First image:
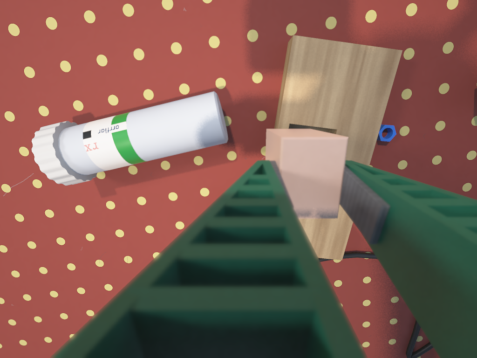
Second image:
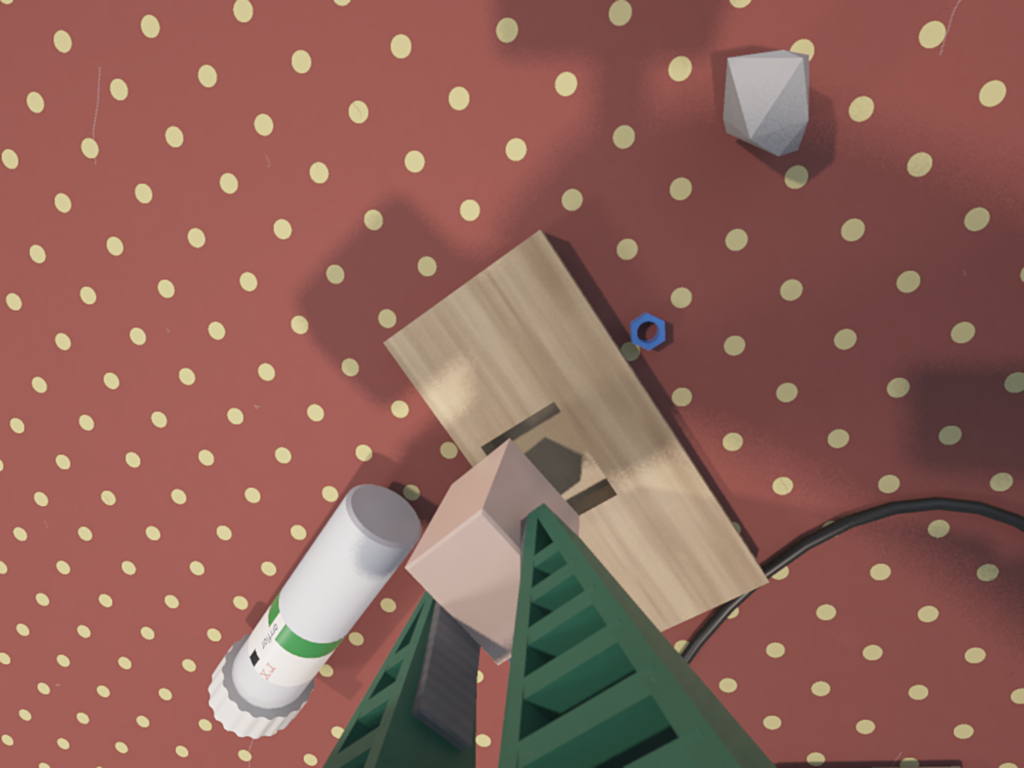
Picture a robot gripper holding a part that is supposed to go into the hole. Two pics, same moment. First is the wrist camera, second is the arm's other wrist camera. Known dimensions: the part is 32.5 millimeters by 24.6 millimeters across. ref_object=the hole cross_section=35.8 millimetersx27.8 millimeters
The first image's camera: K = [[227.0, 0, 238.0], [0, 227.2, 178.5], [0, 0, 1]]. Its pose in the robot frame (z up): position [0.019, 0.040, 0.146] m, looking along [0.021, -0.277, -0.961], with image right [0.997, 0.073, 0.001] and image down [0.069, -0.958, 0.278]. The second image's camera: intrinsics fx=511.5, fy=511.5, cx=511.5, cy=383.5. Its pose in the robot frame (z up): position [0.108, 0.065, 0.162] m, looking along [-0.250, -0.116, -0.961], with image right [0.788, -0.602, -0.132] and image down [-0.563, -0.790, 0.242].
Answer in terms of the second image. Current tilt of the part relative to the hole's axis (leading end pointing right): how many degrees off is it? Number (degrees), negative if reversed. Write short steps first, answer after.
Leading end at [515, 499]
30 mm back along its center line: [500, 552]
If it were straight, that would be at [500, 552]
The difference has a component of 0.2 px right
At about 3.91 px/mm, that's 0.2 / 3.91 = 0.1 mm
Its back end leans asin(0.1 / 30) = 0° that way
=> 0
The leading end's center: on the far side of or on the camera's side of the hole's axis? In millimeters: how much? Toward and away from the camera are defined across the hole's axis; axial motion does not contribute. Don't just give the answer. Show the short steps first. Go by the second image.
The second image: leading end at [515, 499], hole at [548, 470]
The first image: leading end at [286, 157], hole at [307, 157]
Let g be the gap along the axis, d the offset away from the second image's camera, and s the offset to the right in the second image
s ≈ -8.2 mm
In the second image it looks 10.4 mm out along the axis: 0.41 g + 0.91 d + 0.06 s = 10.4
In the first image it looks -9.2 mm out along the axis: 0.34 g - 0.34 d + 0.88 s = -9.2
Solving: g = 4.2 mm, d = 10.1 mm
=> Far side, 10.1 mm
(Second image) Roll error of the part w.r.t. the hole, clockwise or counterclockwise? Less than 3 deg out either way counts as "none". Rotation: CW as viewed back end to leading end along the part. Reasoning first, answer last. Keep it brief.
Across its leading end, its midline runs from [482, 462] to [547, 534]
Matched to the hole, that would run from [486, 459] to [542, 537]
So it's rolled about 7° counterclockwise
=> Counterclockwise
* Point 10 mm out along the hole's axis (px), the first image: [312, 160]
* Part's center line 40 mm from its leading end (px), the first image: [307, 176]
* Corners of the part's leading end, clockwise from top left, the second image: [455, 483], [509, 440], [575, 514], [520, 554]
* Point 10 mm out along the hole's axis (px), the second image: [546, 484]
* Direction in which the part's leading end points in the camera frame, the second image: [0.13, -0.24, 0.96]
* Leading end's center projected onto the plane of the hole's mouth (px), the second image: [516, 493]
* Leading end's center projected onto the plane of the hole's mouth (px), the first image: [285, 156]
